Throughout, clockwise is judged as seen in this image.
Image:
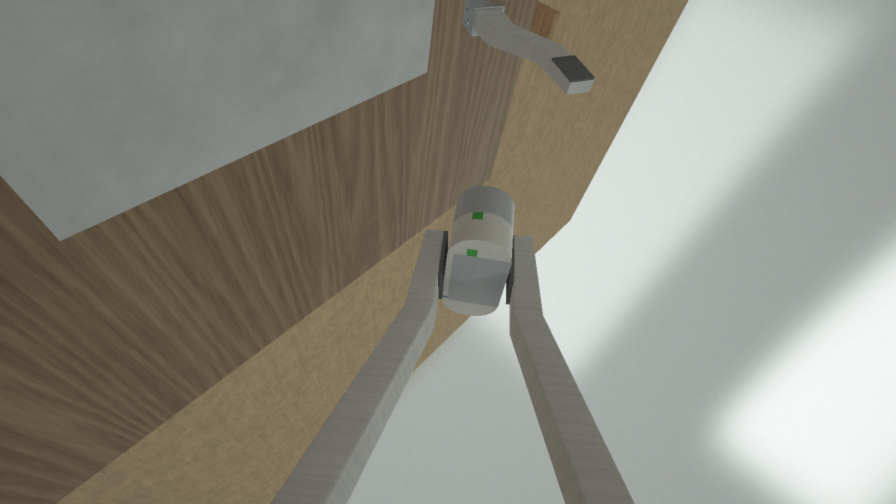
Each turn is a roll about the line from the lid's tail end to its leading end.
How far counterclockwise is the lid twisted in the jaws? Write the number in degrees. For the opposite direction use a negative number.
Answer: -5

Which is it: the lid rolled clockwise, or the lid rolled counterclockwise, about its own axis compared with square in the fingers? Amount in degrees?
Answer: clockwise, 5°
